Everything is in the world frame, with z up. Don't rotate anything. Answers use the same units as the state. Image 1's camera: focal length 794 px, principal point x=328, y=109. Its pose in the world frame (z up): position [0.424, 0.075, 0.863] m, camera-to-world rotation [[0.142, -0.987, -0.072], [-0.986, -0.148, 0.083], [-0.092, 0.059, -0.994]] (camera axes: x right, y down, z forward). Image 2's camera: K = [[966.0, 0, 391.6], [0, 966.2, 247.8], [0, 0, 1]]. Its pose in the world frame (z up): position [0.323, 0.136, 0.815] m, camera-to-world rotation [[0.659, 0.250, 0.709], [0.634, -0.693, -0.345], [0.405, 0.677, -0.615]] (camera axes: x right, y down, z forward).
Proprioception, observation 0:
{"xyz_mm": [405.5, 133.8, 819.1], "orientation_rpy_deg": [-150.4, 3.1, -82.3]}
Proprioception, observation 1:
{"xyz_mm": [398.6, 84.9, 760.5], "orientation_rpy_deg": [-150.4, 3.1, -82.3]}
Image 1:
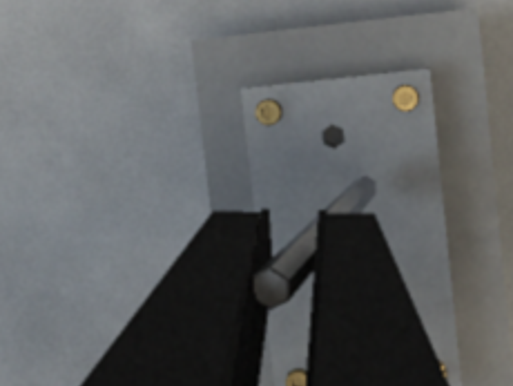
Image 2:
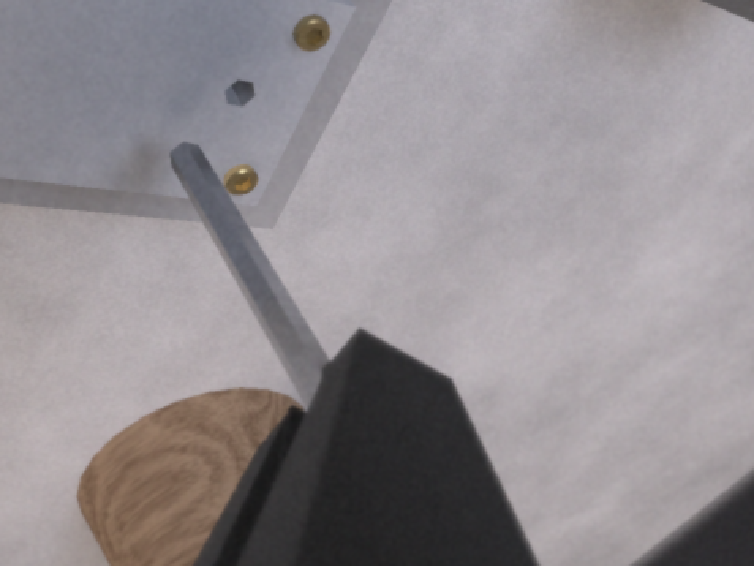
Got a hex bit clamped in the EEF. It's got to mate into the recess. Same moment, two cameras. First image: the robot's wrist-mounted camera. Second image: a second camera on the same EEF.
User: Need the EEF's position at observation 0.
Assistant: [405.5, 133.8, 819.1]

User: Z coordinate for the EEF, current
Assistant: 760.5
